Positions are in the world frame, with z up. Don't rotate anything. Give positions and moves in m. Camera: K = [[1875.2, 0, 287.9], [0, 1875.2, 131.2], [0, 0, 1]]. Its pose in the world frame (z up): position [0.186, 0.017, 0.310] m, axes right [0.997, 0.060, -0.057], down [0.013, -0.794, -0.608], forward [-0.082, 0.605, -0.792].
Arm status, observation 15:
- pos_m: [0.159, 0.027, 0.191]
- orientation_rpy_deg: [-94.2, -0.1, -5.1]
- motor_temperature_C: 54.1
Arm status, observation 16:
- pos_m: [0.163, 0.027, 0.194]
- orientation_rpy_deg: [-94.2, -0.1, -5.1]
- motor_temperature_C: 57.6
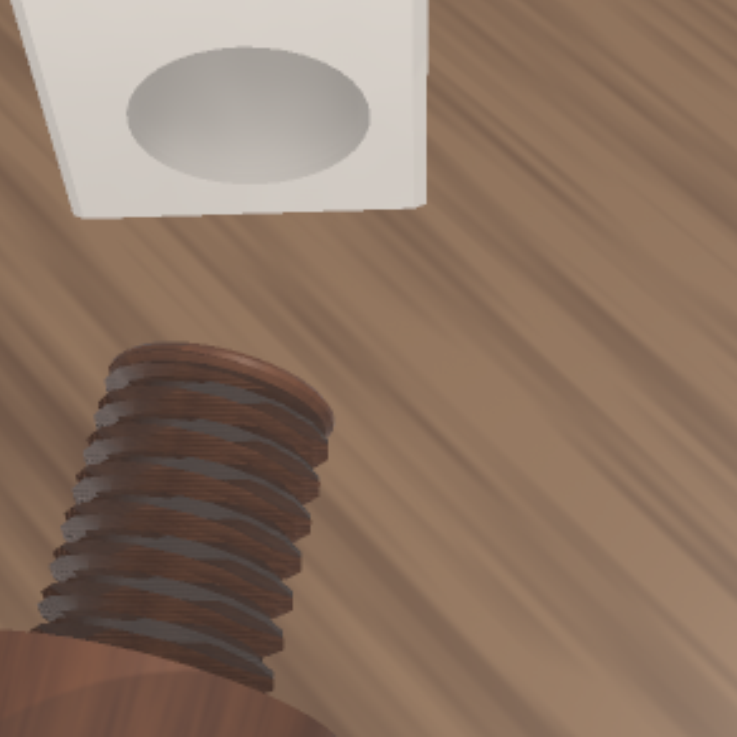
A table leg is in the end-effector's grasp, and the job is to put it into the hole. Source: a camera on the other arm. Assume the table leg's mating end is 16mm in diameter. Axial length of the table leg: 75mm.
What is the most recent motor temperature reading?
57.6 C
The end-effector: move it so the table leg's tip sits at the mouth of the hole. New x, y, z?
[0.163, 0.047, 0.198]
